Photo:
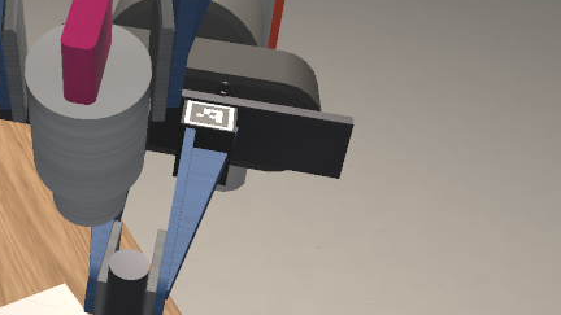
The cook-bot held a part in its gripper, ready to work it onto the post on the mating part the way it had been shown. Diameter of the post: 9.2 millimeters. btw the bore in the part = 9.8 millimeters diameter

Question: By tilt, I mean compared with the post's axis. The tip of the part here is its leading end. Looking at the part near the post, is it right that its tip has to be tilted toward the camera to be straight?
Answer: Yes
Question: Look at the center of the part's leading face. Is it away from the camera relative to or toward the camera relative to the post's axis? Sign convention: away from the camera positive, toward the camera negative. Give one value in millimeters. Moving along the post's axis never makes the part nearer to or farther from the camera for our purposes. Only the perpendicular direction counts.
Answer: 3
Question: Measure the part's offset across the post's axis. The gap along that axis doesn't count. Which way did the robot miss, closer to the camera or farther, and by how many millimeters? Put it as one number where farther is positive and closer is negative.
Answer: +3 mm
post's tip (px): x=129, y=264
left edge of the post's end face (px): x=109, y=261
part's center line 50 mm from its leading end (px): x=88, y=45
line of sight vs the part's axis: 30°
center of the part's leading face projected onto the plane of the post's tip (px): x=85, y=250
